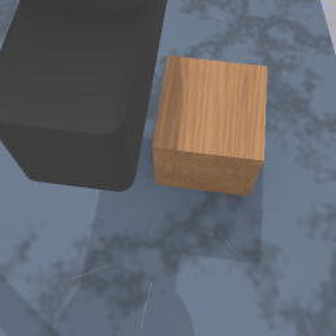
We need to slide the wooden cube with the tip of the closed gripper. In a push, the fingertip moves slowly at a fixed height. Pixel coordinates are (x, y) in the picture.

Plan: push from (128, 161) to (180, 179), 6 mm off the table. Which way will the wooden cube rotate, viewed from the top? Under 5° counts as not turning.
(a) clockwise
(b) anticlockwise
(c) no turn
b

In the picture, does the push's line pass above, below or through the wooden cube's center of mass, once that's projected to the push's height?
Below it

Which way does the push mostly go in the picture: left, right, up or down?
right
